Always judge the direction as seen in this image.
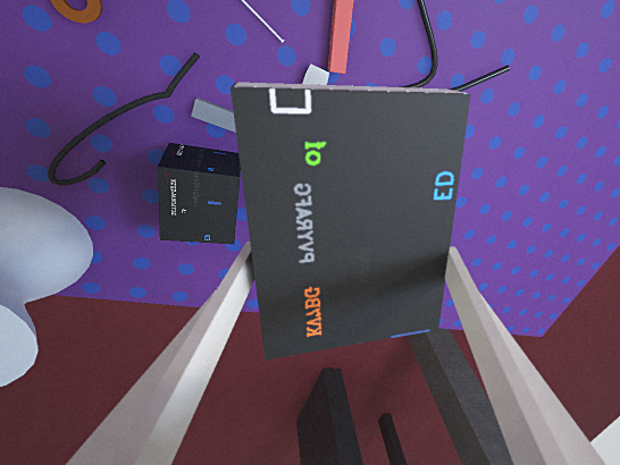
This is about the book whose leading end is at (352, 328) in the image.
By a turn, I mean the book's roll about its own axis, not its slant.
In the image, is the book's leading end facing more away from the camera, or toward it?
Away
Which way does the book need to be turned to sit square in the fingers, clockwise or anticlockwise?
Clockwise
